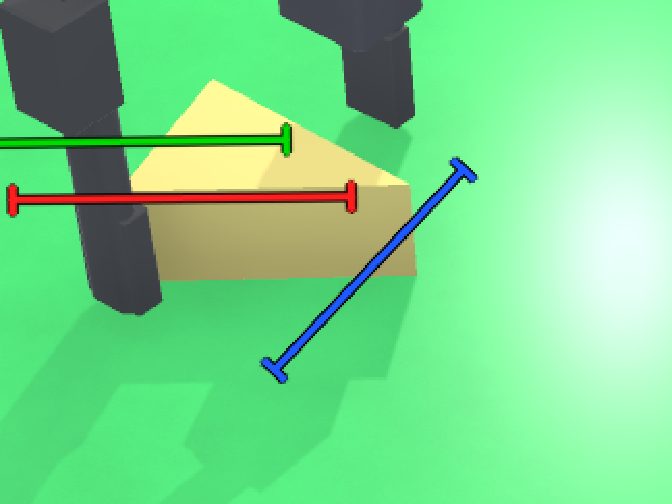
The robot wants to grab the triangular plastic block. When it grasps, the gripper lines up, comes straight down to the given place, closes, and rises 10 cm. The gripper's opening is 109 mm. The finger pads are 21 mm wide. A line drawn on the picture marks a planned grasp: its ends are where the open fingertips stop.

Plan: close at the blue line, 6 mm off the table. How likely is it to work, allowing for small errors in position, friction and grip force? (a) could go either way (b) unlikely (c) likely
c
